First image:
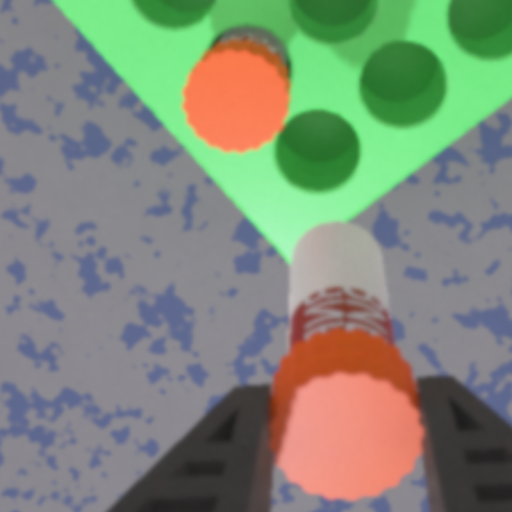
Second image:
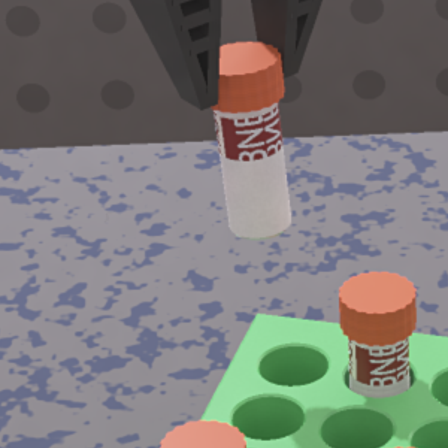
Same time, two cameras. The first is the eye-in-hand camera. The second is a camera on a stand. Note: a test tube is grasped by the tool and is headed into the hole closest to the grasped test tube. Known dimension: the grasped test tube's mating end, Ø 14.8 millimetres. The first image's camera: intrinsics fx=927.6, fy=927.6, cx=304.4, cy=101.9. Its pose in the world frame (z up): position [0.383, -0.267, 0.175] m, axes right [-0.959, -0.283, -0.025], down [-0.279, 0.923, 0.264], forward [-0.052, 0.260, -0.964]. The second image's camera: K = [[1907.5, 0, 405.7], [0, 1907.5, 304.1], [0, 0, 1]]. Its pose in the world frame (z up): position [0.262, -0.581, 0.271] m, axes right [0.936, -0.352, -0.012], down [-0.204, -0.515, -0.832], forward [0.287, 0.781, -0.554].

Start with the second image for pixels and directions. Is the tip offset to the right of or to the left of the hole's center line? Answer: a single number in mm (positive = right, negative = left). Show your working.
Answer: Tip at (261, 226), hole at (293, 364)
Gap along the axis ≈ 38.5 mm
Pushed straight in, it lands at (269, 358)
Its miss has a component of 23.8 px left
Scale that way ≈ 4.04 px/mm
Offset = 23.8 / 4.04 = 5.9 mm
Final answer: -5.9

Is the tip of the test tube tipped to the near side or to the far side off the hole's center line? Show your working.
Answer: Tip at (261, 226)
30 mm back along its center line: (246, 111)
If it were straight, that would be at (253, 114)
The difference has a component of 3.1 px to the far side
At about 2.05 px/mm, that's 3.1 / 2.05 = 1.5 mm
Its rear end leans asin(1.5 / 30) = 3° that way, so its tip points to the near side
Final answer: Near side

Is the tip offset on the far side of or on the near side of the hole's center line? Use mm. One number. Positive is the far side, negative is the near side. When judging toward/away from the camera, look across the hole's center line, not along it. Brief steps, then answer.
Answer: The second image: tip at (261, 226), hole at (293, 364)
The first image: tip at (336, 258), hole at (317, 151)
Let g be the gap along the axis, d the offset away from the second image's camera, and s the offset to the right in the second image
s ≈ -5.9 mm
In the second image it looks 33.1 mm out along the axis: 0.82 g + 0.58 d = 33.1
In the first image it looks 17.4 mm out along the axis: 0.32 g + 0.82 d - 0.48 s = 17.4
Solving: g = 38.4 mm, d = 2.8 mm
Final answer: 2.8

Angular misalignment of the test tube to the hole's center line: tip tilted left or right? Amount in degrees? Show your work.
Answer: Tip at (261, 226)
30 mm back along its center line: (246, 111)
If it were straight, that would be at (253, 114)
The difference has a component of 7.4 px left
At about 4.38 px/mm, that's 7.4 / 4.38 = 1.7 mm
Its rear end leans asin(1.7 / 30) = 3° that way, so its tip points right
Final answer: Right, 3°
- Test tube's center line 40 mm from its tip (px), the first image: (345, 419)
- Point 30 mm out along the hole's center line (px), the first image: (315, 207)
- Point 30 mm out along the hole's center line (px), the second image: (288, 261)
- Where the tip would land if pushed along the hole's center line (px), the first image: (334, 178)
